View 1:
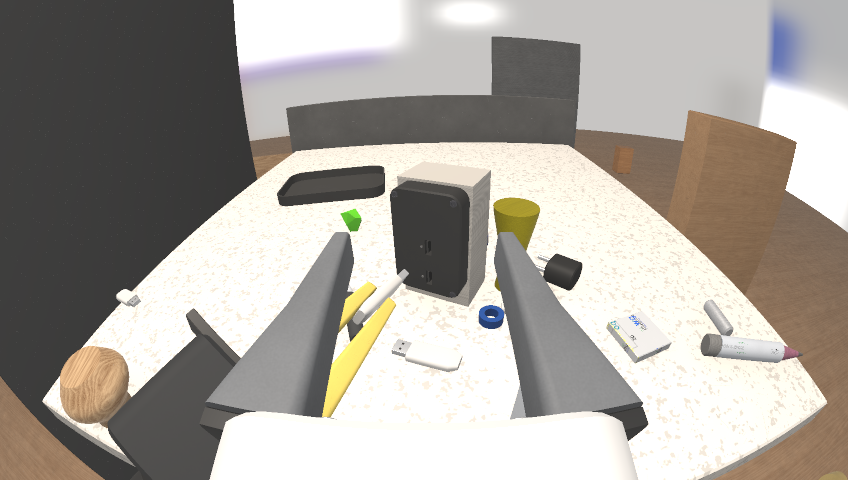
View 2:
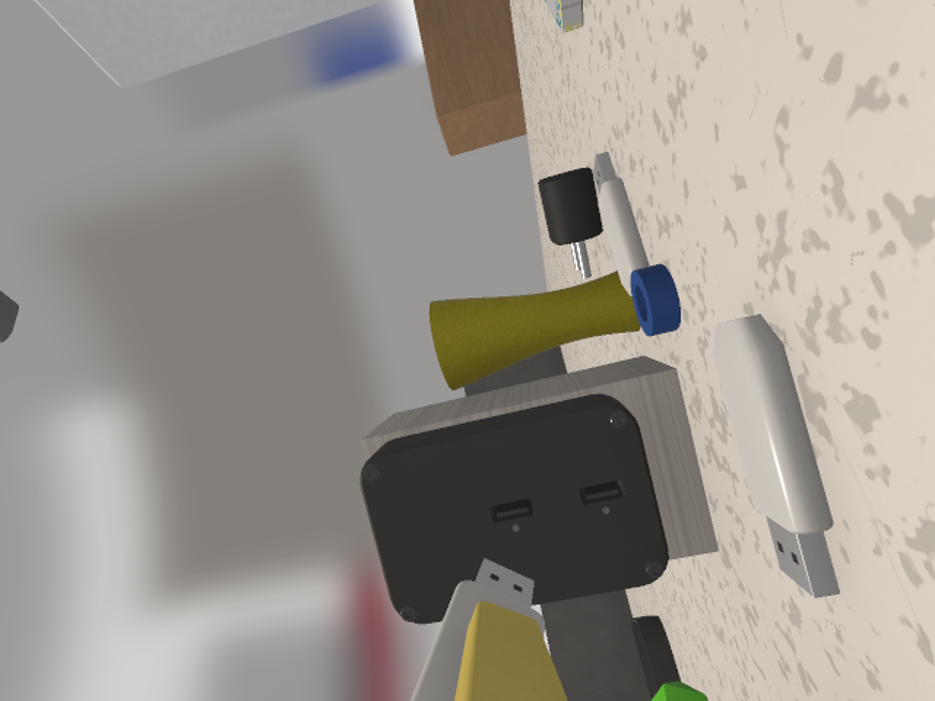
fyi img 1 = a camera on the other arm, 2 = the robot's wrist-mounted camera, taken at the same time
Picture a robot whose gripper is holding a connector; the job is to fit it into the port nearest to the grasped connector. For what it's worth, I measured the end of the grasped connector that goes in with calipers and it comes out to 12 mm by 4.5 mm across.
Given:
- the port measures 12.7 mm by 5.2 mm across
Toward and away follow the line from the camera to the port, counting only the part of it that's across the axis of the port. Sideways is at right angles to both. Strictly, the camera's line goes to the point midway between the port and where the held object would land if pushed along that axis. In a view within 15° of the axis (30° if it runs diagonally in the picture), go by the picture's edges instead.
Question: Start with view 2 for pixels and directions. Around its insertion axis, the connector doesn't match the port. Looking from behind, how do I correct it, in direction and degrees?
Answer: Counter-clockwise by 34°
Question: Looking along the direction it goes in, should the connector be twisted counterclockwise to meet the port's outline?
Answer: Yes.
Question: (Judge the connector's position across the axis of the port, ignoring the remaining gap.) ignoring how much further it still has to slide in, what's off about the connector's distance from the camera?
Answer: it's too close
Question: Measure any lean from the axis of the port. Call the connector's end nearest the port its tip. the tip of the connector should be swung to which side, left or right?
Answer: left
